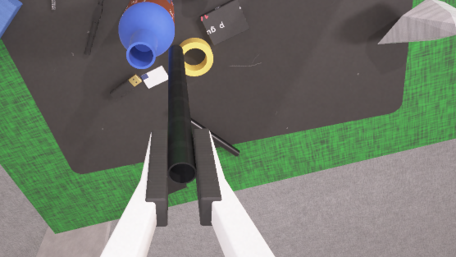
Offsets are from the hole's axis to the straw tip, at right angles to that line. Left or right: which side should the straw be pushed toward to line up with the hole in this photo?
left
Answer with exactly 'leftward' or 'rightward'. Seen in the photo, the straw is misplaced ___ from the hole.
rightward
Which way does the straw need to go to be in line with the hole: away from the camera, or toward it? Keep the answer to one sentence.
It needs to go away from the camera.
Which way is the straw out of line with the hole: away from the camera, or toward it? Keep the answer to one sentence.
It is out of line toward the camera.
